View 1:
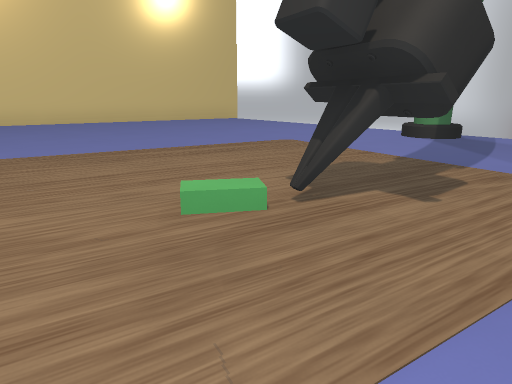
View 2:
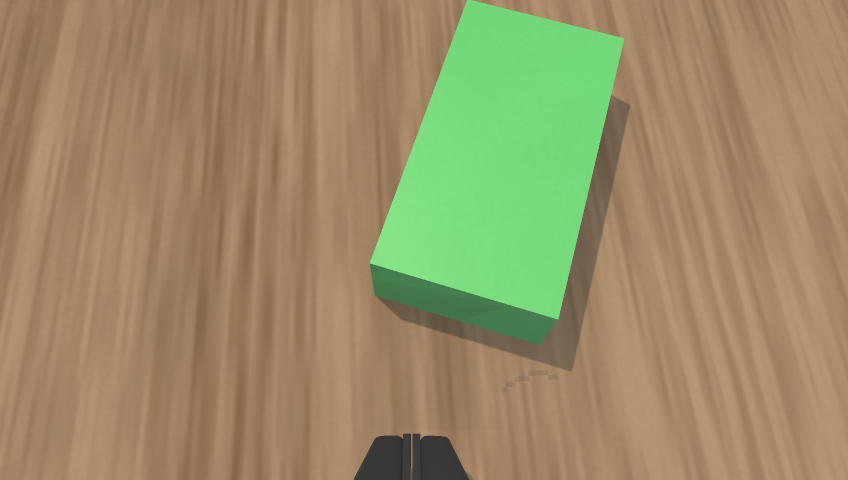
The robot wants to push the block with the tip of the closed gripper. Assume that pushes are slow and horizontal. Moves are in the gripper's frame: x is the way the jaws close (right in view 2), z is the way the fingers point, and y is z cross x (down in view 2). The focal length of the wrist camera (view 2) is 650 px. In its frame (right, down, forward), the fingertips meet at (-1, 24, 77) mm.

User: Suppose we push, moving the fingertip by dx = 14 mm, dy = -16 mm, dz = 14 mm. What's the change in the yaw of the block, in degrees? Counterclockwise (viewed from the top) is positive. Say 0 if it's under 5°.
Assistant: 10

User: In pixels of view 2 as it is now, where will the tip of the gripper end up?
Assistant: (520, 276)

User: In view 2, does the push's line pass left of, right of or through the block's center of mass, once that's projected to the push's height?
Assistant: Right of it

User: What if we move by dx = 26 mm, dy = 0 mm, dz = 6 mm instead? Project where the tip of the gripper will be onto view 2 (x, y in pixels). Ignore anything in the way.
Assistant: (612, 418)
